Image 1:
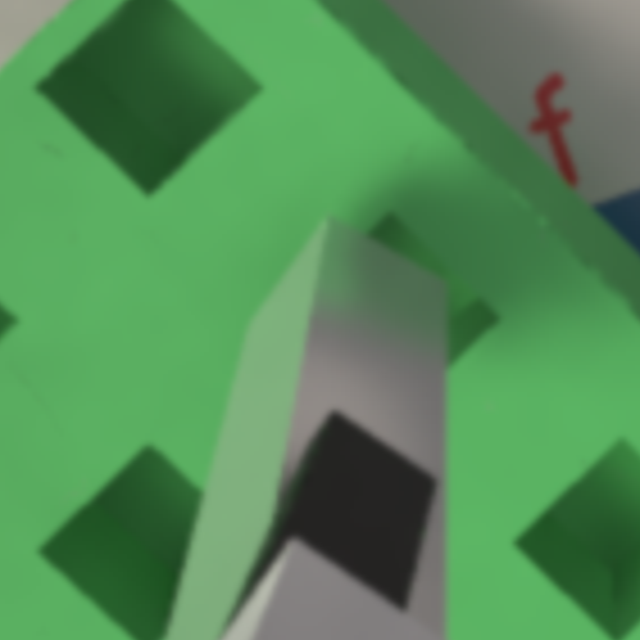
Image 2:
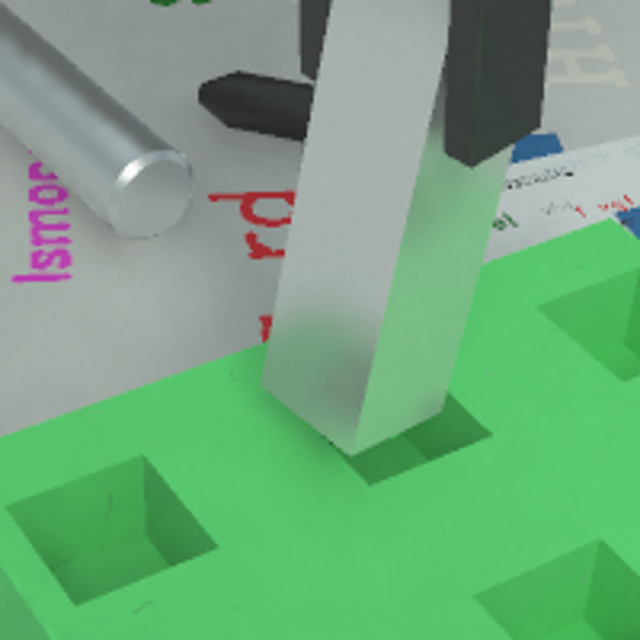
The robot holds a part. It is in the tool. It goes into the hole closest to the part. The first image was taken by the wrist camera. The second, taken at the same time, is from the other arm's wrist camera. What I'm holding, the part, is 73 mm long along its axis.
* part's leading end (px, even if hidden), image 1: (348, 299)
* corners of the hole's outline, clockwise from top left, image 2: (288, 399), (408, 354), (493, 435), (369, 486)
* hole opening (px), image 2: (389, 417)
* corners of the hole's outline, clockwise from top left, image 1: (277, 320), (390, 211), (501, 318), (388, 426)
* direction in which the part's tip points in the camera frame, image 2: [-0.15, 0.76, 0.63]
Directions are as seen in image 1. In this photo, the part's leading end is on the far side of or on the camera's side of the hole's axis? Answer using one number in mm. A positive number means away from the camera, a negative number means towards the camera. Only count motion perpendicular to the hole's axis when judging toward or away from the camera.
-4
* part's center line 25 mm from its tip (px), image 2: (383, 258)
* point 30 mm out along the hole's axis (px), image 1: (360, 432)
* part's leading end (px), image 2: (350, 402)
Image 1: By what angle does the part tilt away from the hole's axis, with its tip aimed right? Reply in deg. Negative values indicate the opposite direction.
-6
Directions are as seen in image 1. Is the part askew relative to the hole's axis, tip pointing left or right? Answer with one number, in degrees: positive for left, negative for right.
+6
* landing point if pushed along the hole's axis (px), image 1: (354, 282)
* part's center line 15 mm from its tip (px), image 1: (340, 364)
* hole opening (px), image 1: (389, 319)
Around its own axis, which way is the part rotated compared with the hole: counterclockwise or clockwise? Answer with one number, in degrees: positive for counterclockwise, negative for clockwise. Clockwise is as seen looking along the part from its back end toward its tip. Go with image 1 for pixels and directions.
+11
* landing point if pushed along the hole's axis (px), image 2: (348, 432)
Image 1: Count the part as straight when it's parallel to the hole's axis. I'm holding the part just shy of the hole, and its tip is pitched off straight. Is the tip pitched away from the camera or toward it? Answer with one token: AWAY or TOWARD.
TOWARD
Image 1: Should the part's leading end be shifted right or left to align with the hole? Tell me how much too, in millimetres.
6 mm right
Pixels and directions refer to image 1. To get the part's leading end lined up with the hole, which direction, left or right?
right
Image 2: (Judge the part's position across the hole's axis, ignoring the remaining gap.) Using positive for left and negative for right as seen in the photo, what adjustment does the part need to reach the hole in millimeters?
-6 mm
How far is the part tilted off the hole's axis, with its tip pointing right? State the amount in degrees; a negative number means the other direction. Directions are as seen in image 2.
-7
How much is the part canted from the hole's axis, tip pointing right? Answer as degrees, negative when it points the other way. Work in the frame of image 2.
-7
